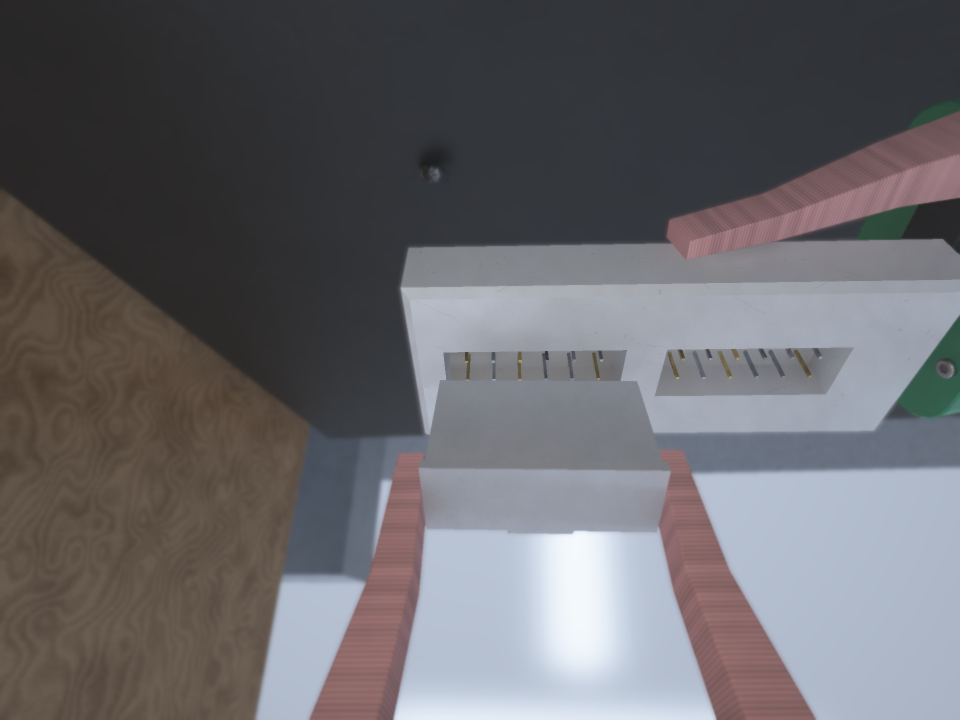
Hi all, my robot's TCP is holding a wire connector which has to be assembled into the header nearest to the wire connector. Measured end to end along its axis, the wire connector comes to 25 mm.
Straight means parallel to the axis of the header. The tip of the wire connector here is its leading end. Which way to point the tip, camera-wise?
Toward the camera.
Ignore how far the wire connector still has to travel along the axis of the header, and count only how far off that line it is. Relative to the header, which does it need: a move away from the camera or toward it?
away
